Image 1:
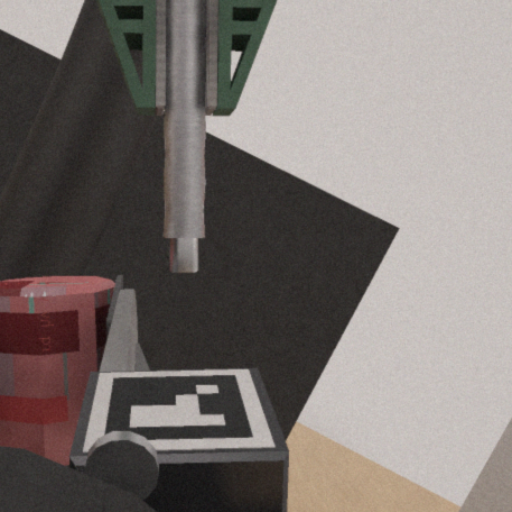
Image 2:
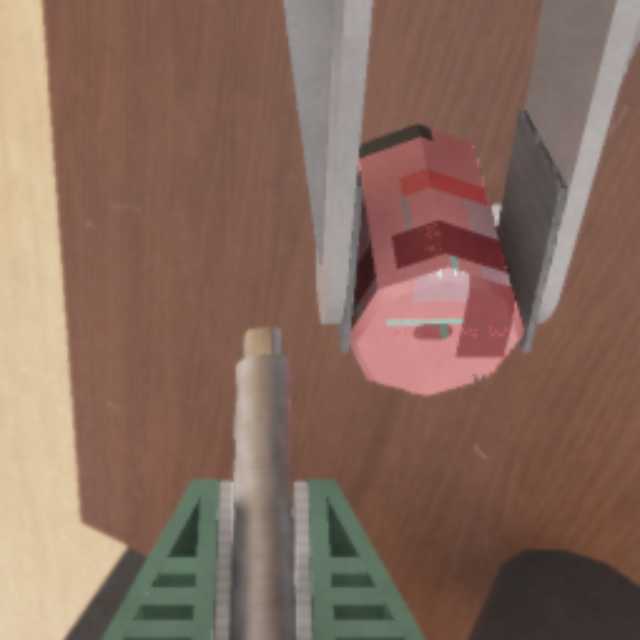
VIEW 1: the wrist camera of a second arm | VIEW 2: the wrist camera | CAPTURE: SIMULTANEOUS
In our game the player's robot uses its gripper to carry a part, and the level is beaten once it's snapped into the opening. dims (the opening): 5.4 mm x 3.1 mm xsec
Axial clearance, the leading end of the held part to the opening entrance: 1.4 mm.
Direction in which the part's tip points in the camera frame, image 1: [0.00, 0.99, 0.10]
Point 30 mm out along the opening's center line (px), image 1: (43, 106)
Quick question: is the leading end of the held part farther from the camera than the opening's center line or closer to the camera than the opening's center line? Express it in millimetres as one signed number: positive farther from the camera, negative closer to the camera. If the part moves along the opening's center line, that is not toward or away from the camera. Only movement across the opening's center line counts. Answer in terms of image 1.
-2.9
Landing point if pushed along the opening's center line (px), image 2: (263, 326)
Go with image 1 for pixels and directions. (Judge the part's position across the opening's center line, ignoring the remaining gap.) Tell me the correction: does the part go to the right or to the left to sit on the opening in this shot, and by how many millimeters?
To the left, 22.8 millimeters
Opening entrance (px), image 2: (432, 332)
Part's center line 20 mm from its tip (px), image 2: (263, 452)
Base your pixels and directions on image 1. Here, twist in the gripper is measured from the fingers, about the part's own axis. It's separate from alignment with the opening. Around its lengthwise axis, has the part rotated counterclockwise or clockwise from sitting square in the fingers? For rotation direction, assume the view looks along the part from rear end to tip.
Counterclockwise
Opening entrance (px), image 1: (52, 282)
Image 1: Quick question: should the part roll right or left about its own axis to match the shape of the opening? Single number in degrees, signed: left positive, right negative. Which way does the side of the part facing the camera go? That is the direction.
12
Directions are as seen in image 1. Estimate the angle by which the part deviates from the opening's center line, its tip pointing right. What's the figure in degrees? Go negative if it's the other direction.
-2
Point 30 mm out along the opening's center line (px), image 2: (467, 514)
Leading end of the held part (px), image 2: (263, 333)
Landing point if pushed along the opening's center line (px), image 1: (183, 279)
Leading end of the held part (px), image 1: (183, 271)
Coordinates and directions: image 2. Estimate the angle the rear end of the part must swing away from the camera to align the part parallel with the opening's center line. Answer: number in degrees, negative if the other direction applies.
0
